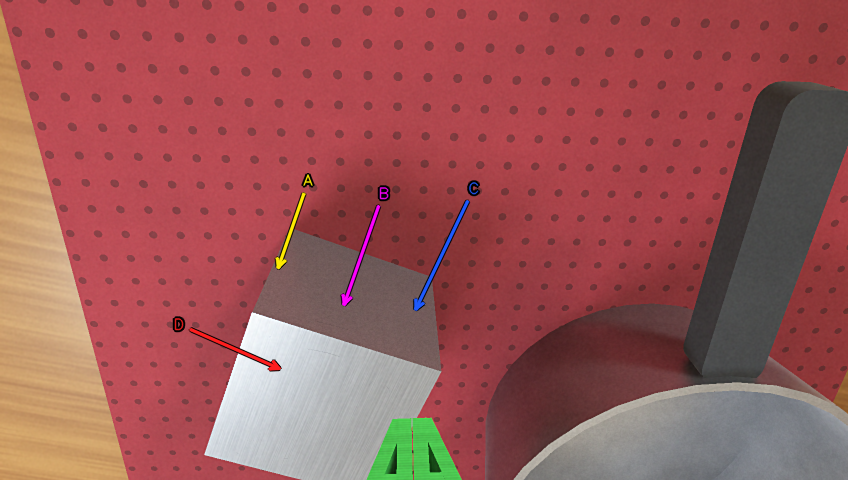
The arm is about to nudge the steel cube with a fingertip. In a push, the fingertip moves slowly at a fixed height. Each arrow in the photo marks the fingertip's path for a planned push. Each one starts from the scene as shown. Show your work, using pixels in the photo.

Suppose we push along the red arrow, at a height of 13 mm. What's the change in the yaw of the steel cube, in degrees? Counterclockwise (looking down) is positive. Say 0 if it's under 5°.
Center of mass: [329, 356]
Path: [190, 329] to [278, 368]
Looking along the push, its line passes 31 mm right of the center of mass.
Pushing on the right turns it counterclockwise.
Answer: 34

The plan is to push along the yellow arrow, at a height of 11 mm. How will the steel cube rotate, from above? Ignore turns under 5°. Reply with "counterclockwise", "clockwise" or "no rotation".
Center of mass: [329, 356]
Path: [303, 194] to [278, 267]
Looking along the push, its line passes 31 mm right of the center of mass.
Pushing on the right turns it counterclockwise.
Answer: counterclockwise
